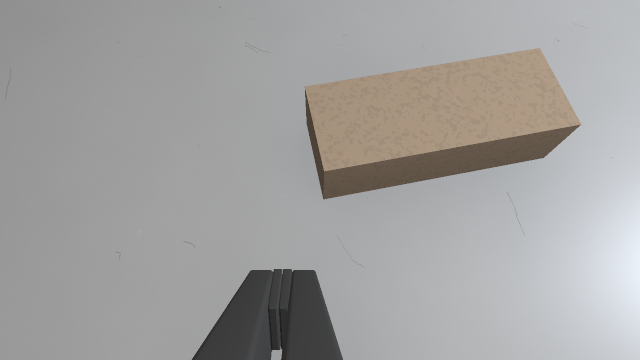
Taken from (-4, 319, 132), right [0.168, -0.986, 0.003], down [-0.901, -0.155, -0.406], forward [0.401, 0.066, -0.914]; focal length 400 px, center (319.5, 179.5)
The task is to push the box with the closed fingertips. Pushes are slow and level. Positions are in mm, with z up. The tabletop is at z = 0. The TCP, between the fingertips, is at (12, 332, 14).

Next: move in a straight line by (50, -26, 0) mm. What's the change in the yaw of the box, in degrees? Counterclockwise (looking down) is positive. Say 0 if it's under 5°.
-14

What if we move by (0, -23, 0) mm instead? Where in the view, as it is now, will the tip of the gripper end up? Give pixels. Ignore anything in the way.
(362, 302)
